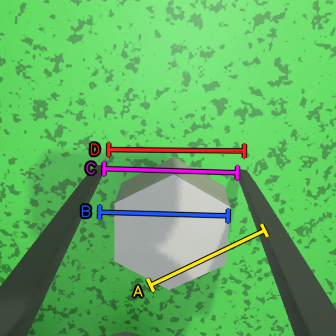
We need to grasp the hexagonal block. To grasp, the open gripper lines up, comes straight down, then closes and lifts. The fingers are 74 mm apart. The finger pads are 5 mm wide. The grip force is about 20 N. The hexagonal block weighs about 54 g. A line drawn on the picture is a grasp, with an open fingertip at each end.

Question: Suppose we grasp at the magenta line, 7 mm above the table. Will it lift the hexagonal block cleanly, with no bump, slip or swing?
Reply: No.
